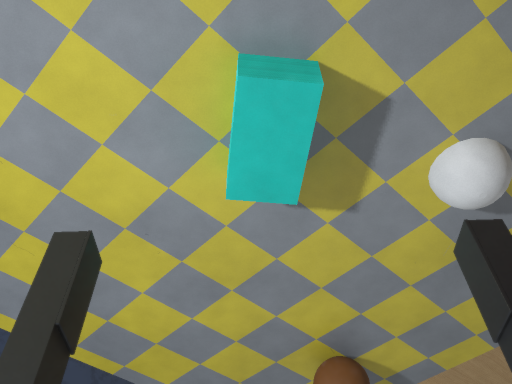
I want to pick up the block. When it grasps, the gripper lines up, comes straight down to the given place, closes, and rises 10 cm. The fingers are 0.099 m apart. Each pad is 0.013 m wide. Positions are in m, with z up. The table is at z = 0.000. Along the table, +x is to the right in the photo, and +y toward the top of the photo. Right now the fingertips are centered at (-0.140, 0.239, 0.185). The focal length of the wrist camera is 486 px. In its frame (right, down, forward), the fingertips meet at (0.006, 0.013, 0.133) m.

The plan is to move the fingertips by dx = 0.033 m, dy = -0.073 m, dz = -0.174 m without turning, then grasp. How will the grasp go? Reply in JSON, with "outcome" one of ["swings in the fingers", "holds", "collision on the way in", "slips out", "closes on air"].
{"outcome": "collision on the way in"}

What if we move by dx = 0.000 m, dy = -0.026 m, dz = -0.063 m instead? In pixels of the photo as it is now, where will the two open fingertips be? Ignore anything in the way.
(146, 177) and (389, 170)

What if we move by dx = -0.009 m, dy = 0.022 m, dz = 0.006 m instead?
(34, 199) and (453, 186)

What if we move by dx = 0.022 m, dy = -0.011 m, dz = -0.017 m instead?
(187, 231) and (499, 222)
